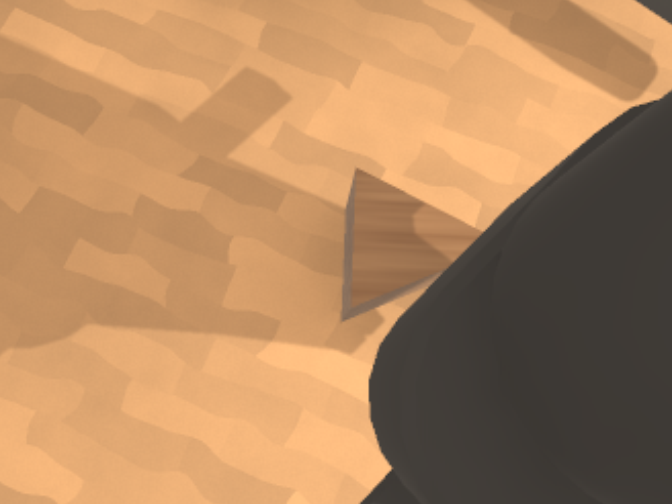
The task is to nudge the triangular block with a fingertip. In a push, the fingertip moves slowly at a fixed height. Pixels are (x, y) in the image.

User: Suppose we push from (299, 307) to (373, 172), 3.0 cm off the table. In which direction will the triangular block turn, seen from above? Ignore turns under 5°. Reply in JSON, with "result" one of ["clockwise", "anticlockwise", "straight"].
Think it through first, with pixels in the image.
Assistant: In the image, it goes mostly up.
The center of mass is at (393, 253). Projected to the push's height, it's at (398, 246).
The push's line passes left of the center of mass.
Pushing up, left of the center of mass, turns it clockwise.
Answer: {"result": "clockwise"}
